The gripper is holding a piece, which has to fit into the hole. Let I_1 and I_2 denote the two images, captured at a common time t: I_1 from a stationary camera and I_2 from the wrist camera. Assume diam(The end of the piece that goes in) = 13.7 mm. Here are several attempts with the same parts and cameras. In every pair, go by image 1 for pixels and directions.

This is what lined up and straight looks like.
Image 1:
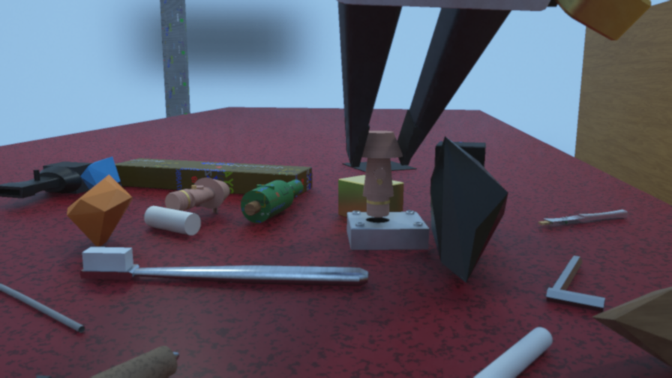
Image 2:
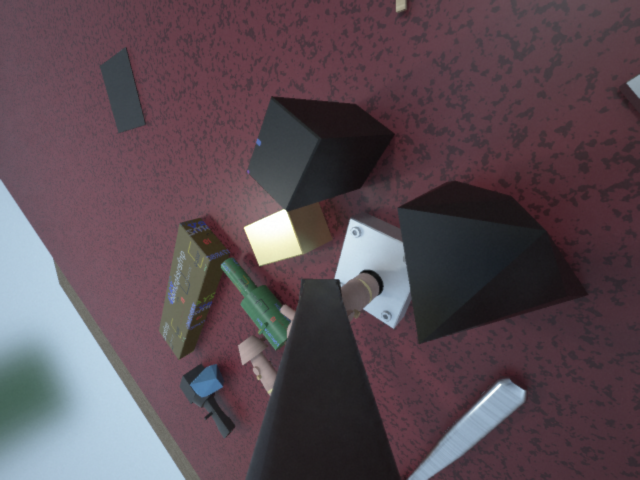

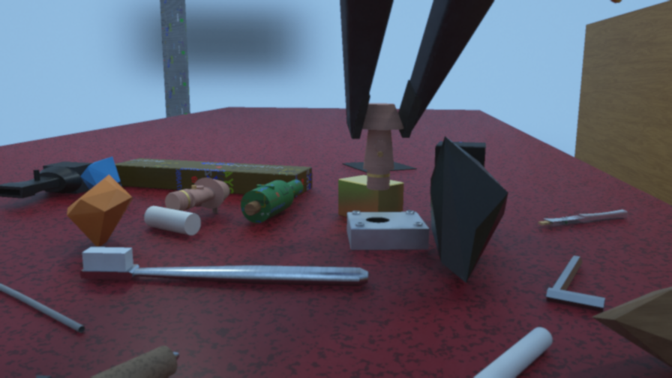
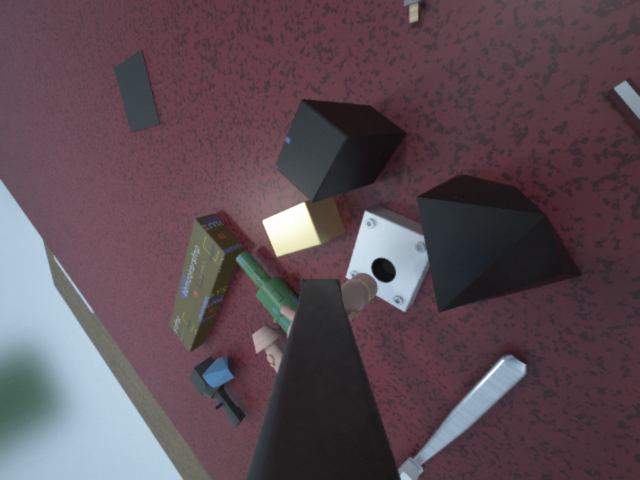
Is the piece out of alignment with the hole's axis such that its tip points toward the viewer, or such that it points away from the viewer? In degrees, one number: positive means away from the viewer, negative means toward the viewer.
+1
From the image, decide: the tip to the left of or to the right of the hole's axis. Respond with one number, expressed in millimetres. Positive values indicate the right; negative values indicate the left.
-0.1
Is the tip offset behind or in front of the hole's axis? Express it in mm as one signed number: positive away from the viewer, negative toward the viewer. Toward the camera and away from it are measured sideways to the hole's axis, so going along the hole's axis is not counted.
0.0
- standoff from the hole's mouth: 19.8 mm

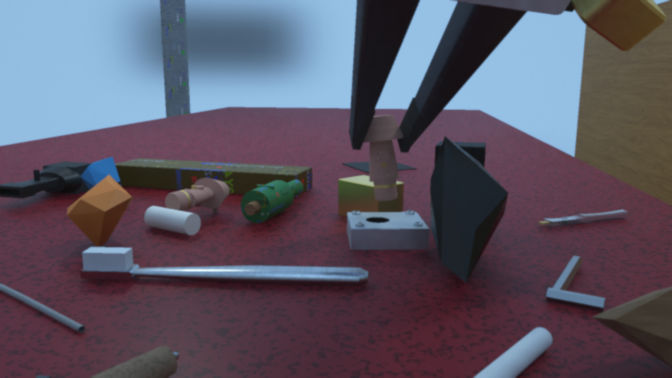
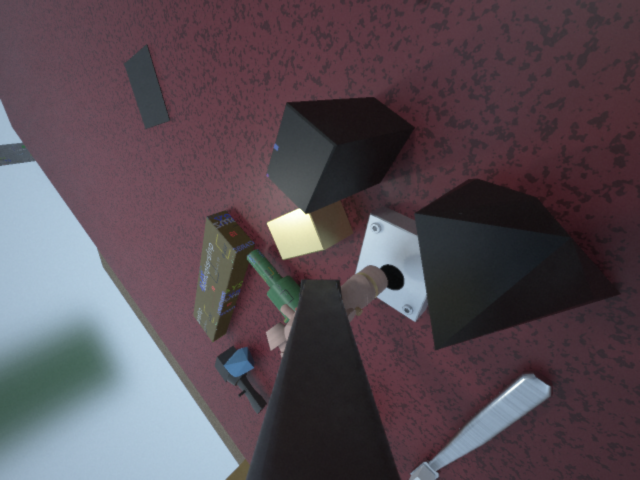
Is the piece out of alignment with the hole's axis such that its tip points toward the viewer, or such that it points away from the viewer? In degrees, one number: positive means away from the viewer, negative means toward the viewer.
-2
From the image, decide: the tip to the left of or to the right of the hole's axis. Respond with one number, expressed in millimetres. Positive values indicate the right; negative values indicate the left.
+5.1
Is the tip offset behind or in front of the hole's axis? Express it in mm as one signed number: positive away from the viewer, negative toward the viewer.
+3.4
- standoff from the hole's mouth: 12.6 mm

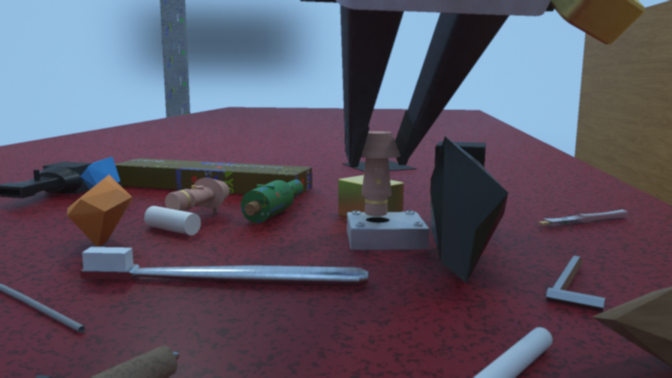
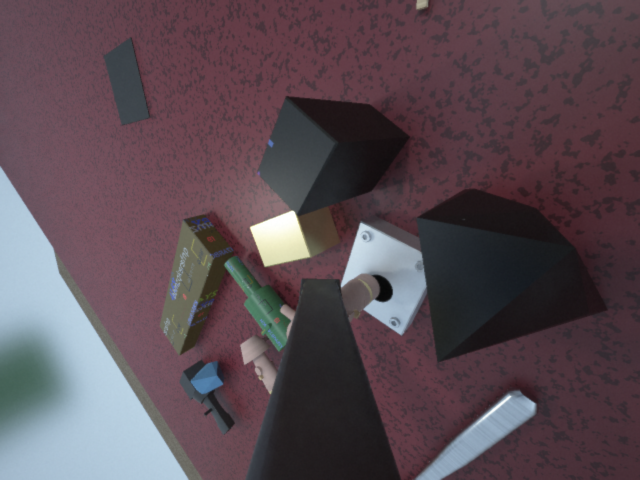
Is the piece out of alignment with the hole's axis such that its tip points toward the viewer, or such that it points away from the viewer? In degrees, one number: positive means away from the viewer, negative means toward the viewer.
0
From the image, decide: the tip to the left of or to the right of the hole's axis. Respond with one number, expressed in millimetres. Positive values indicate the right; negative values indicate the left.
-1.1
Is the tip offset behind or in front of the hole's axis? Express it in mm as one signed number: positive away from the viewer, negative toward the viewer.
+5.0
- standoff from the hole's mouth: 2.6 mm

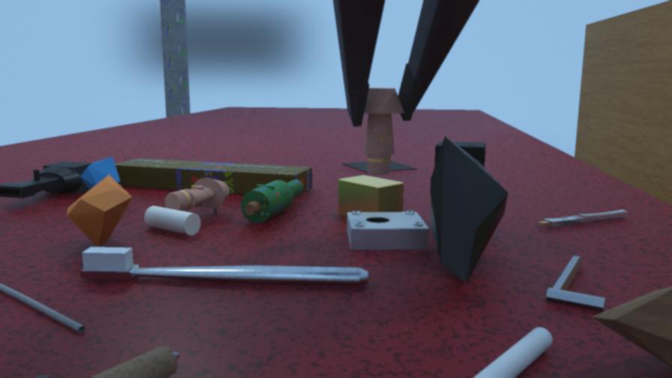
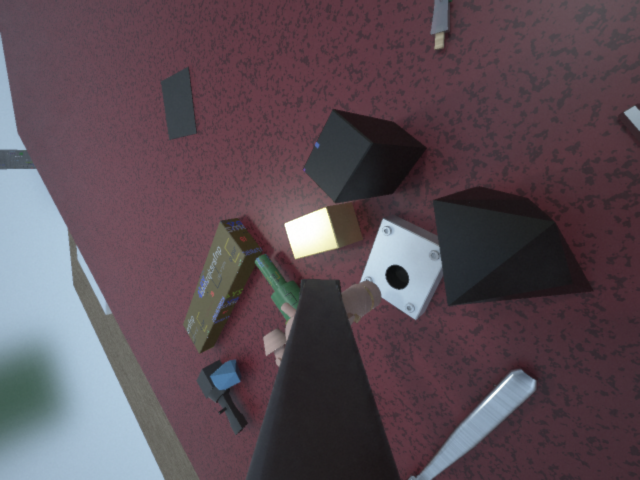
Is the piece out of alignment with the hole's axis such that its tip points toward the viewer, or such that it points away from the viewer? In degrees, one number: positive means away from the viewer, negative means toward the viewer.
0
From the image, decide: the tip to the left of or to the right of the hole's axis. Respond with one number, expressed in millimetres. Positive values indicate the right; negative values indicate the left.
0.0
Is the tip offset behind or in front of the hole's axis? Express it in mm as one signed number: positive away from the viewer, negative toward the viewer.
0.0
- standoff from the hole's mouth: 28.8 mm

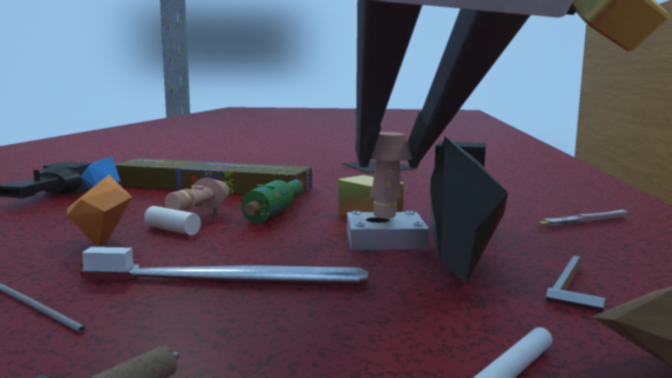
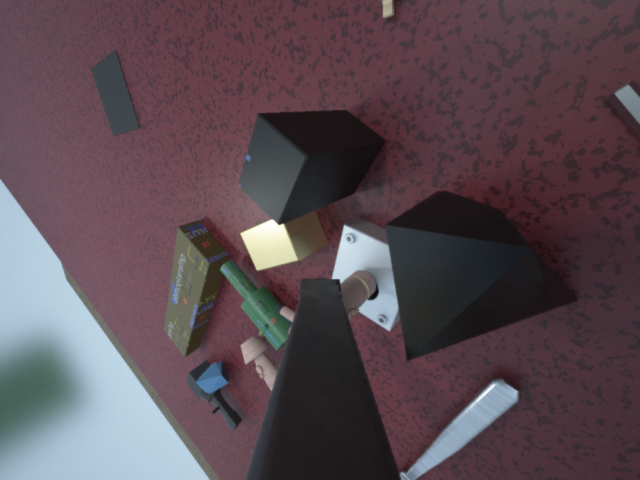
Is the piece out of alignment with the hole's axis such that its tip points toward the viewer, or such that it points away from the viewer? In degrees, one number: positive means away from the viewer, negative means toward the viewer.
+3
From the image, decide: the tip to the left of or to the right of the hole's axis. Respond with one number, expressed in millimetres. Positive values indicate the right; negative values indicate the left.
+4.1
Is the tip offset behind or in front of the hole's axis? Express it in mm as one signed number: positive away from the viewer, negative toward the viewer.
+1.5
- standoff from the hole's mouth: 2.6 mm
